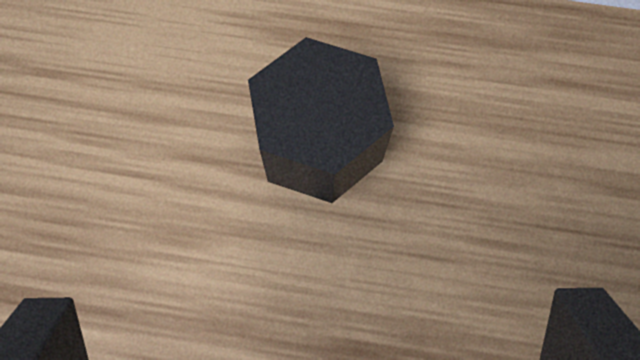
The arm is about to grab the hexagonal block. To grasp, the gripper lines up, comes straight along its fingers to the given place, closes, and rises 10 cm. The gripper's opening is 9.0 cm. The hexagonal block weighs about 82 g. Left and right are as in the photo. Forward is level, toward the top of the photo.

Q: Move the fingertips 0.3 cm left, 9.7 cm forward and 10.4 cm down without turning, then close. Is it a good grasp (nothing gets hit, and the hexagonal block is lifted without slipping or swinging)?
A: Yes

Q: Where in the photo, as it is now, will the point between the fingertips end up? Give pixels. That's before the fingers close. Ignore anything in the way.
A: [310, 115]

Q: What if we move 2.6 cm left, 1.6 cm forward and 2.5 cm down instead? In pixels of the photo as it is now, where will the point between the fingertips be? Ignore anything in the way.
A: [210, 274]

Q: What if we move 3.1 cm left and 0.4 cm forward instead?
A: [159, 312]
